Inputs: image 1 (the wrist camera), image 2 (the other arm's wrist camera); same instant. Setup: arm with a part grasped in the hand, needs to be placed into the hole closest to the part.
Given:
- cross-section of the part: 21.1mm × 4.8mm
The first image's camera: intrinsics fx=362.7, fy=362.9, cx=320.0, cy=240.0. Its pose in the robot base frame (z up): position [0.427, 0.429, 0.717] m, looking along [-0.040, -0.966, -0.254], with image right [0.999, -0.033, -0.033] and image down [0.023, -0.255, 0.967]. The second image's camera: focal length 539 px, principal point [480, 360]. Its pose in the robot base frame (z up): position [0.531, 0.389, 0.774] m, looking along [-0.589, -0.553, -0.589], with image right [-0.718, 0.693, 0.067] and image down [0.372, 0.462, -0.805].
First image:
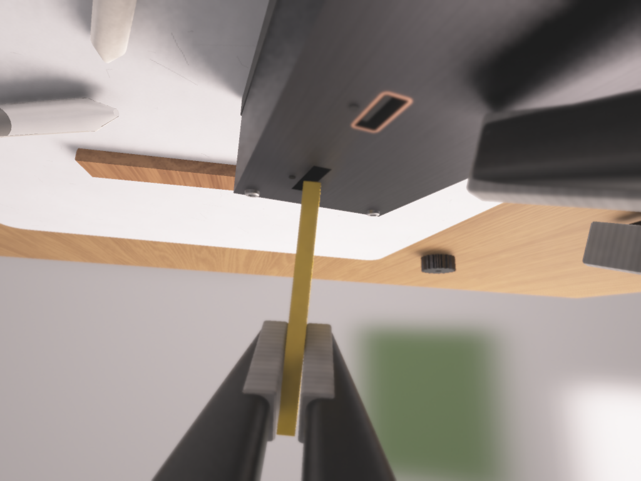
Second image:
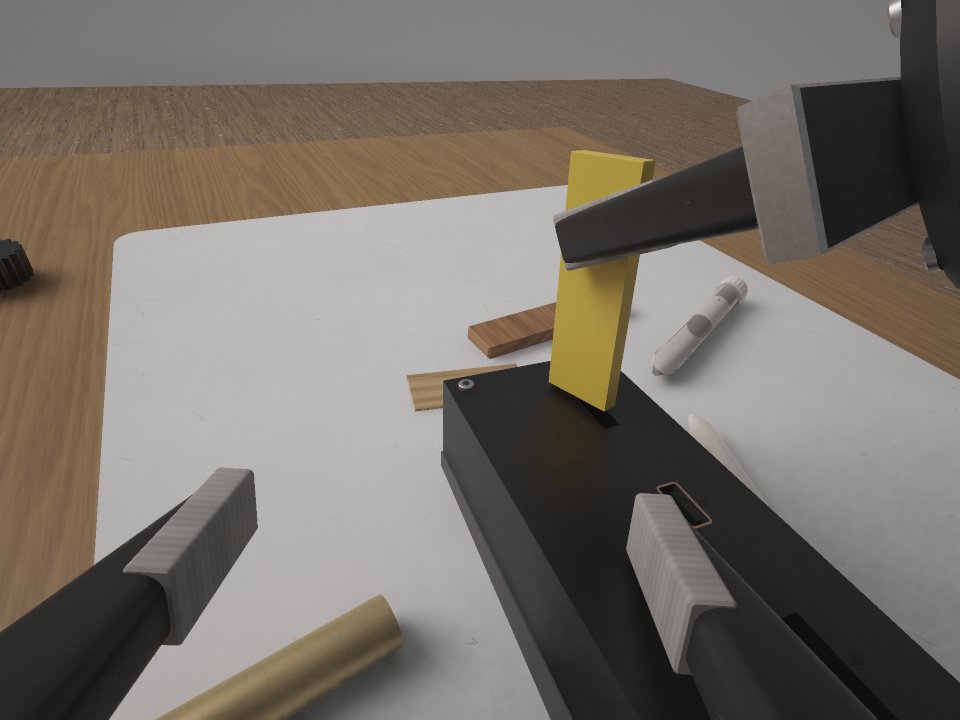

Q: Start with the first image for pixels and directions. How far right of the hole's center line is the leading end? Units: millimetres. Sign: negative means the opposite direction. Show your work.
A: Leading end at [312, 191], hole at [309, 179]
Gap along the axis ≈ 2.0 mm
Pushed straight in, it lands at [312, 184]
Its miss has a component of 3.3 px right
Scale that way ≈ 3.35 px/mm
Offset = 3.3 / 3.35 = 1.0 mm
=> +1.0
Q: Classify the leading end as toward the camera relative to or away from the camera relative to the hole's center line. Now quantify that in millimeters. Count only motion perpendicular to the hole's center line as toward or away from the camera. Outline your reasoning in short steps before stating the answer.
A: The first image: leading end at [312, 191], hole at [309, 179]
The second image: leading end at [580, 393], hole at [592, 404]
Let g be the gap along the axis, d the offset away from the first image's camera, and s the offset to the right in the first image
s ≈ 1.0 mm
In the first image it looks 3.3 mm out along the axis: 0.94 g + 0.34 d = 3.3
In the second image it looks -3.9 mm across the axis (right is positive): -0.82 d - 0.57 s = -3.9
Solving: g = 2.0 mm, d = 4.1 mm
=> 4.1 mm away
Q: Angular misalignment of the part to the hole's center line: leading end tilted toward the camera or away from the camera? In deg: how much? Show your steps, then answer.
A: Leading end at [312, 191]
50 mm back along its center line: [294, 360]
If it were straight, that would be at [301, 363]
The difference has a component of 1.8 px away from the camera
At about 0.52 px/mm, that's 1.8 / 0.52 = 3.5 mm
Its tail end leans asin(3.5 / 50) = 4° that way, so its leading end points toward the camera
=> 4° toward
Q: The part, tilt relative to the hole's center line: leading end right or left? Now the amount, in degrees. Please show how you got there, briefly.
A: Leading end at [312, 191]
50 mm back along its center line: [294, 360]
If it were straight, that would be at [301, 363]
The difference has a component of 6.6 px left
At about 3.54 px/mm, that's 6.6 / 3.54 = 1.9 mm
Its tail end leans asin(1.9 / 50) = 2° that way, so its leading end points right
=> 2° right
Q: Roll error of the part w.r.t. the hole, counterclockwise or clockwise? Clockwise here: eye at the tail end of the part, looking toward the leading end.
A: Counterclockwise
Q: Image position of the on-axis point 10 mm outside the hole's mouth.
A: [307, 212]
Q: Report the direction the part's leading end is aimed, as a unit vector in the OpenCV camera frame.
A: [0.10, -0.99, 0.12]
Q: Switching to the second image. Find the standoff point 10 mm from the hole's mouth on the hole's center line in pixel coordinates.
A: [597, 376]
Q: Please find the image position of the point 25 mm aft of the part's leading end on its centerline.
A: [590, 315]
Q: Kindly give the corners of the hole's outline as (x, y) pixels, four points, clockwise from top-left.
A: [566, 386], [581, 383], [620, 425], [604, 429]
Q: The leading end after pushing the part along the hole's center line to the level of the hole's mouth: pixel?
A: [579, 399]
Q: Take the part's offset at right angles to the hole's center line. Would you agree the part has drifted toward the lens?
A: No
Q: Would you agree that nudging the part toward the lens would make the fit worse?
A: No
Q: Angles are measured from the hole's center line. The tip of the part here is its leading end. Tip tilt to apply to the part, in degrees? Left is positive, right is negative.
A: +2°
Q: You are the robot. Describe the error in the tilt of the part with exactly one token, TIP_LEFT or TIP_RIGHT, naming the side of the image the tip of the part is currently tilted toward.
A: TIP_RIGHT
